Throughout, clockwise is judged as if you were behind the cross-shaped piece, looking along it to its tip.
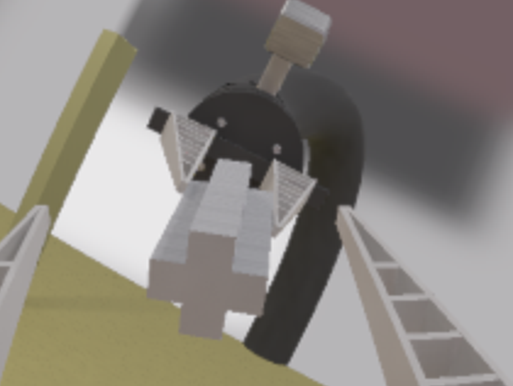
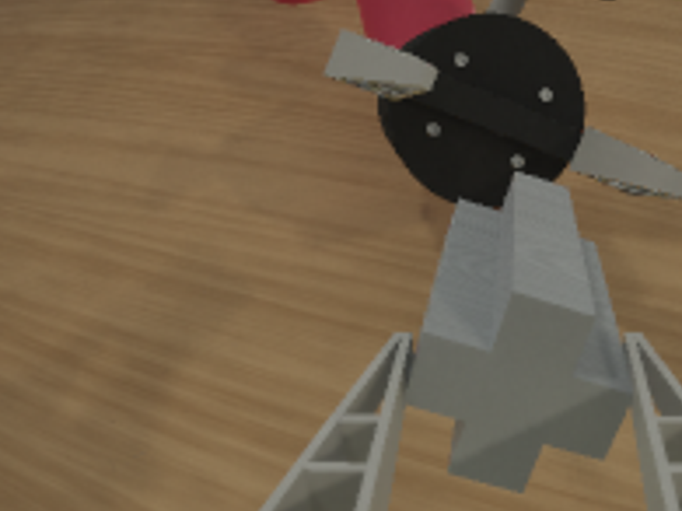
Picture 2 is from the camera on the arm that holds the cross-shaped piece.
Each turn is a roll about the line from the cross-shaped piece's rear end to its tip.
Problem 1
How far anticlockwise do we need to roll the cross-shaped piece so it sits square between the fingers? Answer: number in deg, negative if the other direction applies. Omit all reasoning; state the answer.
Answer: 18
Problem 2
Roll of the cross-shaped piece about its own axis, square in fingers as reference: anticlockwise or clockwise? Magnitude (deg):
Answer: clockwise, 18 degrees
